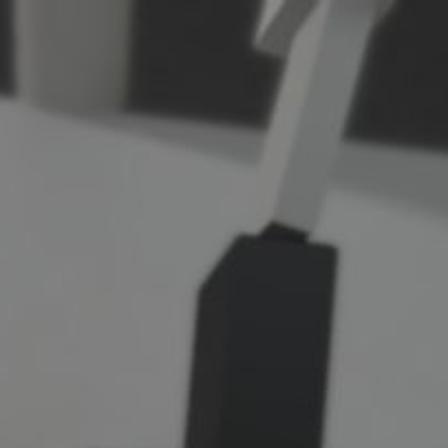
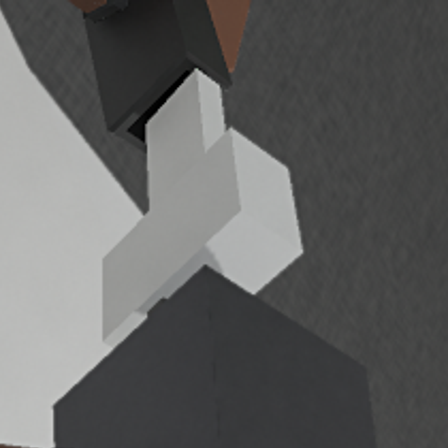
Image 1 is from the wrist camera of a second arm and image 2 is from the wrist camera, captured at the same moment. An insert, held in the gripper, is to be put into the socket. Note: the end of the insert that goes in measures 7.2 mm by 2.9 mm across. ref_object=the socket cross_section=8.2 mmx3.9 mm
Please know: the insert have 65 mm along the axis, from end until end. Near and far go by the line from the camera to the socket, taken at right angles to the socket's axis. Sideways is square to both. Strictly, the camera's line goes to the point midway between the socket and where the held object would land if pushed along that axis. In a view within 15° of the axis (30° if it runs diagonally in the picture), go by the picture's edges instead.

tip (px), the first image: x=272, y=245
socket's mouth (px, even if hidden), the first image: x=263, y=264
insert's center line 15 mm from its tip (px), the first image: x=330, y=32
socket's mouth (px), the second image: x=169, y=110
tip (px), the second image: x=182, y=103
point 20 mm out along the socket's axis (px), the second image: x=208, y=260
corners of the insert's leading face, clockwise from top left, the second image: x=196, y=66, x=219, y=83, x=168, y=139, x=145, y=123
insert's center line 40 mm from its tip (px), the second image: x=206, y=411
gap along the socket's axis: 0.08 cm
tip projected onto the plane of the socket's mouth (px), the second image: x=180, y=98
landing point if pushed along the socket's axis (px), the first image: x=271, y=257

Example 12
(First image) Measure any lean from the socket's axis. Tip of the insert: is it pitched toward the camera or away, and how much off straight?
Toward, 3°

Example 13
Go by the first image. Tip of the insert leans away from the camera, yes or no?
No

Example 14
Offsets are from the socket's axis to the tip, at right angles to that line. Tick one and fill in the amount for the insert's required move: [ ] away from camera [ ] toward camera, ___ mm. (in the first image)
Away from camera, 1.5 mm

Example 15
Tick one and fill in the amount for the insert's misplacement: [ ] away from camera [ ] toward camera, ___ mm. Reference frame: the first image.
Toward camera, 1.5 mm

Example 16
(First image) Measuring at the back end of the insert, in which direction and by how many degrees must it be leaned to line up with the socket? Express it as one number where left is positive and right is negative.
+10°

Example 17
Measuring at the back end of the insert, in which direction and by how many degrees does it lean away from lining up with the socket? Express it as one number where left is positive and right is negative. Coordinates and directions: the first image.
-10°

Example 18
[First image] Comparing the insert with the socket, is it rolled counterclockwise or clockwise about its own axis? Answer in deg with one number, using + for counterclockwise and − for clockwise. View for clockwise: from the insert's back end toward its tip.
4

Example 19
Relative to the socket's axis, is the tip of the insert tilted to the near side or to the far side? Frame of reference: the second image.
far side

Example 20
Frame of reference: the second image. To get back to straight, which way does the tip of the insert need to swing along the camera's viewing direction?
Toward the camera
